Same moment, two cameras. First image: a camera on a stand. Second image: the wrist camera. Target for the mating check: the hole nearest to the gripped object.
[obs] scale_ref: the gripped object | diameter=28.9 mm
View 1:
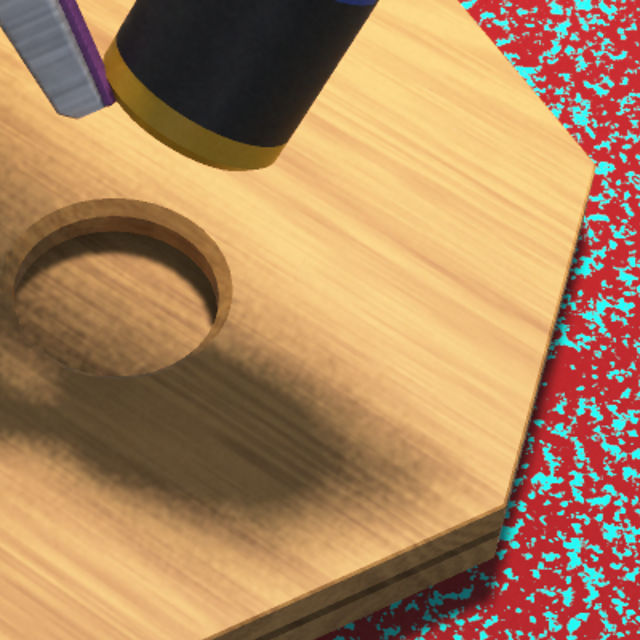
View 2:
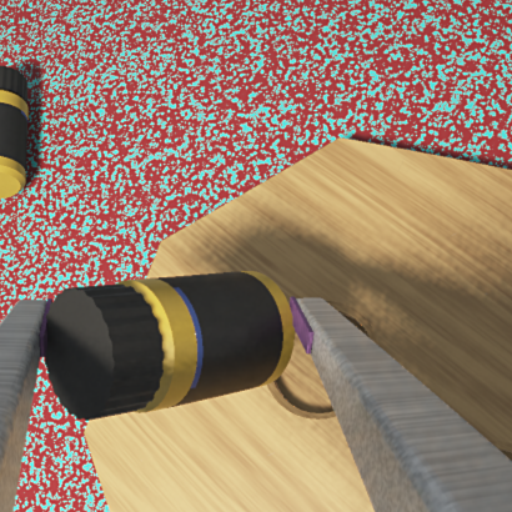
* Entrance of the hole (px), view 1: (116, 286)
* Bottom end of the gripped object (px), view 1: (184, 117)
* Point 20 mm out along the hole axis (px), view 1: (119, 201)
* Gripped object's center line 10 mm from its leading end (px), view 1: (218, 61)
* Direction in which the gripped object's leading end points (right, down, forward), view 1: [-0.48, 0.74, 0.47]
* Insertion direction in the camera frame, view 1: [-0.02, 0.60, 0.80]
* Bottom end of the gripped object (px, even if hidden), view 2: (256, 328)
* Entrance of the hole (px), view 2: (320, 359)
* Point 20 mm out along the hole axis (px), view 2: (306, 345)
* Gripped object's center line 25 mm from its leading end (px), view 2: (179, 340)
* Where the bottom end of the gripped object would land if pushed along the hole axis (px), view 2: (292, 358)
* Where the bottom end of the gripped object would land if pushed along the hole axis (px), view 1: (173, 289)
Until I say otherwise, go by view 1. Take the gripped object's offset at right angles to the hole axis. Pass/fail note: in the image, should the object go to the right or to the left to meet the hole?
To the left
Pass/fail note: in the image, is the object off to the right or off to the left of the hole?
Off to the right
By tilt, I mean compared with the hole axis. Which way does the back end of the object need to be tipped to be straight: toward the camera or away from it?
The back end needs to be tipped toward the camera.
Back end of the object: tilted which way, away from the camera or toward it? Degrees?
Away from the camera, 22°
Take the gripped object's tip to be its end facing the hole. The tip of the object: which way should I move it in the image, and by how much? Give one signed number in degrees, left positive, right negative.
-26°
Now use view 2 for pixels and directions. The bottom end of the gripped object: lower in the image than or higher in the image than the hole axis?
Higher
